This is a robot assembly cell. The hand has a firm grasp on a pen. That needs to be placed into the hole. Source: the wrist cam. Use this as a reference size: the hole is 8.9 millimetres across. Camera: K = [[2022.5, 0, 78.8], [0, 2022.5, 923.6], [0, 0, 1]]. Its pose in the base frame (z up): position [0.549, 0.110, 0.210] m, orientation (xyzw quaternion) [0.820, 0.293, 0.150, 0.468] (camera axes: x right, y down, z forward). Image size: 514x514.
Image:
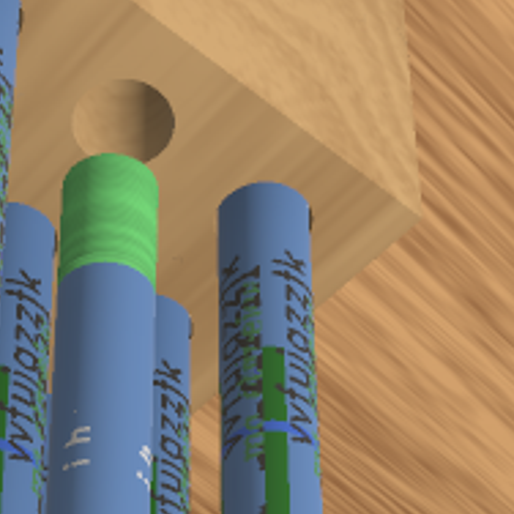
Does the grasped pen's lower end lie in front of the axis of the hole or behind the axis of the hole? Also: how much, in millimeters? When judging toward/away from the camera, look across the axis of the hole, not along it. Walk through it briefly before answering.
Leading end at (110, 181), hole at (123, 123)
Gap along the axis ≈ 4.6 mm
Pushed straight in, it lands at (111, 146)
Its miss has a component of 23.5 px away from the viewer
Scale that way ≈ 9.78 px/mm
Offset = 23.5 / 9.78 = 2.4 mm
Answer: Behind, 2.4 mm
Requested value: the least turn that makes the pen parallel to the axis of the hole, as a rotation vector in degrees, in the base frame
[-5, -3, 0]
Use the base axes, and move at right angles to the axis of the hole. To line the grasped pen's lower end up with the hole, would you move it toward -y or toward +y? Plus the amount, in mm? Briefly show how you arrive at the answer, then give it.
Move to the right ≈ 1.0 mm, along [0.79, 0.62, 0.00]
Move away from the viewer ≈ -2.4 mm, along [0.62, -0.79, 0.00]
y: 1.0 × 0.62 + -2.4 × -0.79 = 2.5 mm
Answer: +y, 2.5 mm
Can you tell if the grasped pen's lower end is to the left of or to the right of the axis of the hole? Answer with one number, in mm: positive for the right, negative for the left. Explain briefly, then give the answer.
Leading end at (110, 181), hole at (123, 123)
Gap along the axis ≈ 4.6 mm
Pushed straight in, it lands at (111, 146)
Its miss has a component of 11.1 px to the left
Scale that way ≈ 11.49 px/mm
Offset = 11.1 / 11.49 = 1.0 mm
Answer: -1.0
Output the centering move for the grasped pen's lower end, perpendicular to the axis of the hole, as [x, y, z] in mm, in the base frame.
[-0.7, 2.5, 0.0]
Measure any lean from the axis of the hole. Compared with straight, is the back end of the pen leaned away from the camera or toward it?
Away from the camera
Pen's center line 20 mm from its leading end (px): (103, 363)
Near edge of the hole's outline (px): (124, 78)
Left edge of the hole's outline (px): (71, 122)
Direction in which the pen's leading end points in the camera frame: [0.04, -0.90, 0.43]
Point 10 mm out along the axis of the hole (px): (121, 201)
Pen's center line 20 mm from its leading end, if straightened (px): (105, 345)
